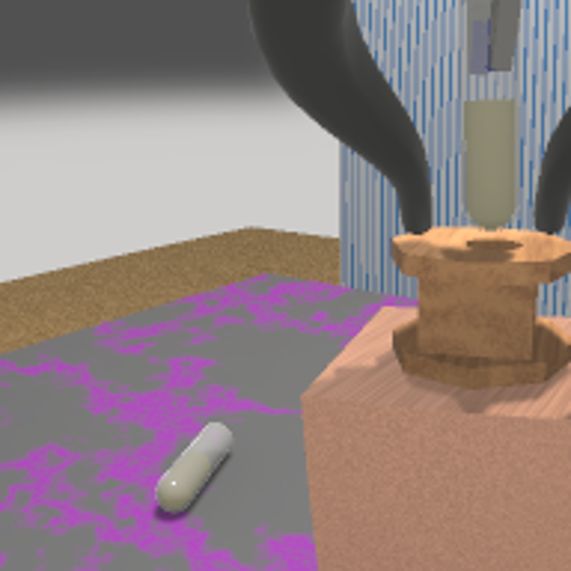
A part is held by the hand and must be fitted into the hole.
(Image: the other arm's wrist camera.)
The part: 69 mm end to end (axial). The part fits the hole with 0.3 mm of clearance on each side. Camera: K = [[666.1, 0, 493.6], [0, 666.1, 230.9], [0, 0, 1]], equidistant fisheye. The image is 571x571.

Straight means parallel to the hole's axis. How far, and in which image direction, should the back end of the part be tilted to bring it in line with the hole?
2° to the right
